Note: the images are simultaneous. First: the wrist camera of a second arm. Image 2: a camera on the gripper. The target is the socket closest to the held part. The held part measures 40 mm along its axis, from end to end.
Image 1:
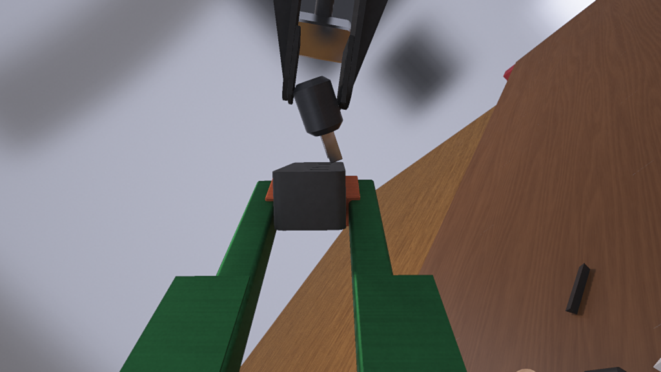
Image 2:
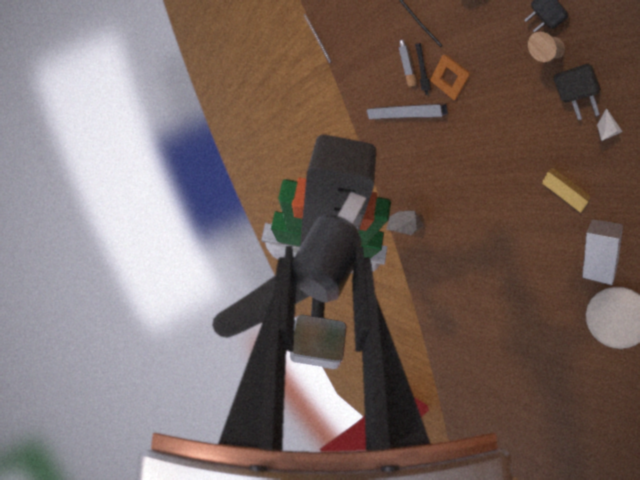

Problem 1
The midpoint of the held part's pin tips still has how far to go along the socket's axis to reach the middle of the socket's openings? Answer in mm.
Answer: 2.2 mm
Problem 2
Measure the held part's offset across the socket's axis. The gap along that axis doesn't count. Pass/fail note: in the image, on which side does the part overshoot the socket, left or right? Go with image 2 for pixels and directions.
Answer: Right
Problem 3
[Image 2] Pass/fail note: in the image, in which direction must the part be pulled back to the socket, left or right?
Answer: Left
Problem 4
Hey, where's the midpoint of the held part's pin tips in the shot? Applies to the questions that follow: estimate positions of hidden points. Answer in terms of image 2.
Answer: x=358, y=204
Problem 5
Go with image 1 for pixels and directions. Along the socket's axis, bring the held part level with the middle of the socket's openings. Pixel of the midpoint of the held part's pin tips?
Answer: x=335, y=163
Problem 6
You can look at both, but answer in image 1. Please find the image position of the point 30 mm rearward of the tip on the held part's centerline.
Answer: x=315, y=101
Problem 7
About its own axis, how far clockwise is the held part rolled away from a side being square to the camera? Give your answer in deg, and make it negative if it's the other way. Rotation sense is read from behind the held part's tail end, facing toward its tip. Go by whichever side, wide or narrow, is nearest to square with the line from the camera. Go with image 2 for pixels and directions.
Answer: -12
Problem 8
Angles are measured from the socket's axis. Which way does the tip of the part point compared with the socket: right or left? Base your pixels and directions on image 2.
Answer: Right
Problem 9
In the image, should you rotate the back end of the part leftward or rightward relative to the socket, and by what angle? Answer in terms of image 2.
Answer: Rightward, 18°
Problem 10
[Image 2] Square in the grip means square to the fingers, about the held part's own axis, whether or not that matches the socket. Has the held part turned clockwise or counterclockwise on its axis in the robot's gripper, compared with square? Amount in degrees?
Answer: Counterclockwise, 3°
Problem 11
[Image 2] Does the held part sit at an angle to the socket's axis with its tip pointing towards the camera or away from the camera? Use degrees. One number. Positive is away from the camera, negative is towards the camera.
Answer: -9
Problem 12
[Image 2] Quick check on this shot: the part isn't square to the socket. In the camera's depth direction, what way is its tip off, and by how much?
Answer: Toward the camera, 9°
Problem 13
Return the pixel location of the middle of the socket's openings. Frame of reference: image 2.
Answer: x=344, y=200
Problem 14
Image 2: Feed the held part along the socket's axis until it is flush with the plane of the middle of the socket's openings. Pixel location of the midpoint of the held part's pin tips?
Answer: x=358, y=200
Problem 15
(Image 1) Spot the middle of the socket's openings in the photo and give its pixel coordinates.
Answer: x=323, y=163
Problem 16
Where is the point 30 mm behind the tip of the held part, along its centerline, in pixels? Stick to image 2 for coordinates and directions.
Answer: x=324, y=266
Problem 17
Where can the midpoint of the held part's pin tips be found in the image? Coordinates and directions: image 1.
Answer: x=334, y=158
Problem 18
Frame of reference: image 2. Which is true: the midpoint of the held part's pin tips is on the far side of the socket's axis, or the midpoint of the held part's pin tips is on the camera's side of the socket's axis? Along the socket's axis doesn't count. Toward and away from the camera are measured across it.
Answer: Camera's side
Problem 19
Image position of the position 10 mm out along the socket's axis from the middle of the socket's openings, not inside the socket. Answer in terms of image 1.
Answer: x=323, y=143
